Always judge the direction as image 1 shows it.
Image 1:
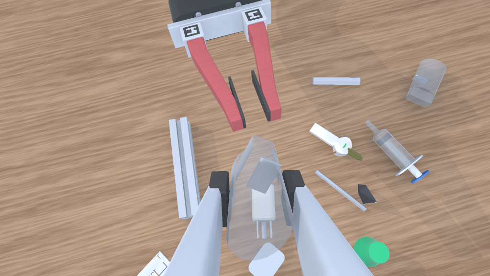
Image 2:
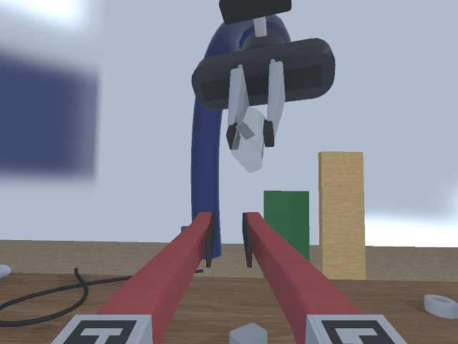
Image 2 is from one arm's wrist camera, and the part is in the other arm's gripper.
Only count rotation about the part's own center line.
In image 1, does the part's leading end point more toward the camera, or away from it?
away

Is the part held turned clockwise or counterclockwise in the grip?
clockwise

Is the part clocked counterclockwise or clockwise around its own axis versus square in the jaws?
clockwise
